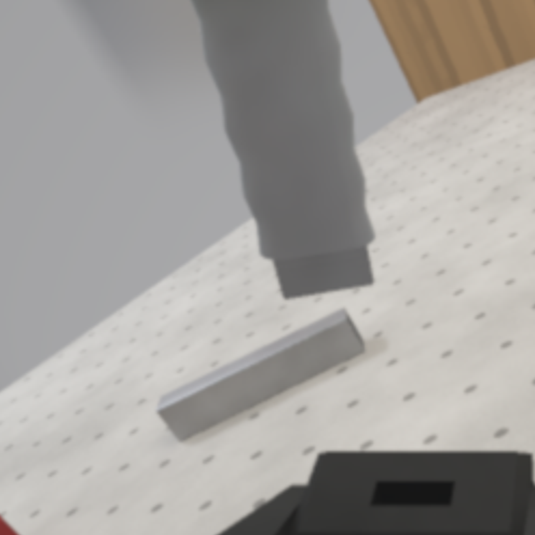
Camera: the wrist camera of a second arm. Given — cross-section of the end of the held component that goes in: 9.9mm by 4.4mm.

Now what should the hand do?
Roll the held component 19° clockwise, as seen from its rear end. Shift the held component 5 mm to the right and 8 mm toward the viewer. Then push it straight in.
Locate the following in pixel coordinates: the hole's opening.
(413, 493)
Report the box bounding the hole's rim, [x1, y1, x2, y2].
[369, 481, 455, 506]
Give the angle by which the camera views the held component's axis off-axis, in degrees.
61
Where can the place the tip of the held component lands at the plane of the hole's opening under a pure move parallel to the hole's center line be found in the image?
(366, 460)
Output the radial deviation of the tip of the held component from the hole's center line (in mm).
10
